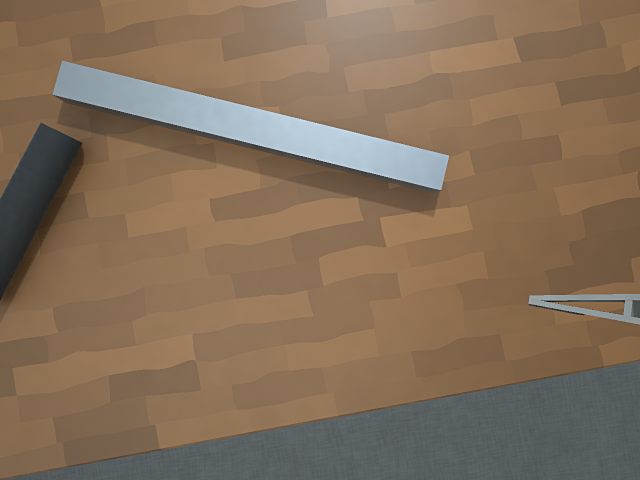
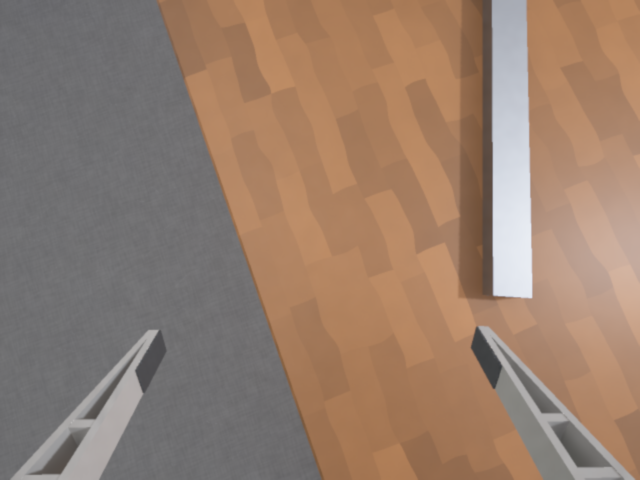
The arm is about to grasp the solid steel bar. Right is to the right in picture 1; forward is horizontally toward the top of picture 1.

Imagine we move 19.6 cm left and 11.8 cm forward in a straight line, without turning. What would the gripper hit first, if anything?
Nothing
